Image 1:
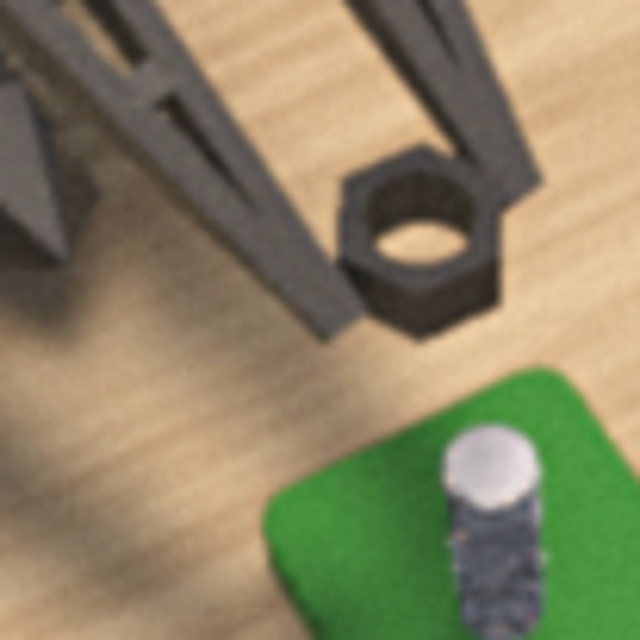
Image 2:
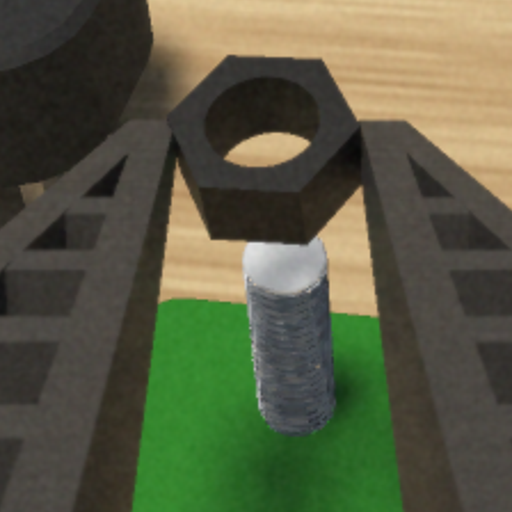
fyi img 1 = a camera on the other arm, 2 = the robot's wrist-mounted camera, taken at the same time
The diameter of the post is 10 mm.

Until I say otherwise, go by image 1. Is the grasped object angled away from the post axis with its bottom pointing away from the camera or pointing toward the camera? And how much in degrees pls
toward, 3 degrees

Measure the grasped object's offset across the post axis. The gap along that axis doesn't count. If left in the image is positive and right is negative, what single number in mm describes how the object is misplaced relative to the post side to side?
+4.9 mm

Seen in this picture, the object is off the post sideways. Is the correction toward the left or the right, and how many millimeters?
Toward the right, 4.9 mm

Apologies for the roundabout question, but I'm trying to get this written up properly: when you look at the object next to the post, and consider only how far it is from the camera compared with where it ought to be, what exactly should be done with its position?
Move it closer to the camera

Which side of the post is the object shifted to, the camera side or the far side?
The far side, 7.3 mm.
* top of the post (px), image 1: (490, 463)
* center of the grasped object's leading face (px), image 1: (423, 270)
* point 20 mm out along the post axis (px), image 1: (481, 359)
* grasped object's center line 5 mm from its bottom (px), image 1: (421, 238)
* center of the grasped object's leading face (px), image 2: (272, 176)
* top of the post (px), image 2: (284, 257)
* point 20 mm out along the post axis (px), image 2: (274, 143)
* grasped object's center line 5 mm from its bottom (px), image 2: (266, 144)
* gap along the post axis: 25.4 mm
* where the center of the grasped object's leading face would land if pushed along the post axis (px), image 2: (285, 323)
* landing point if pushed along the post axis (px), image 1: (438, 408)
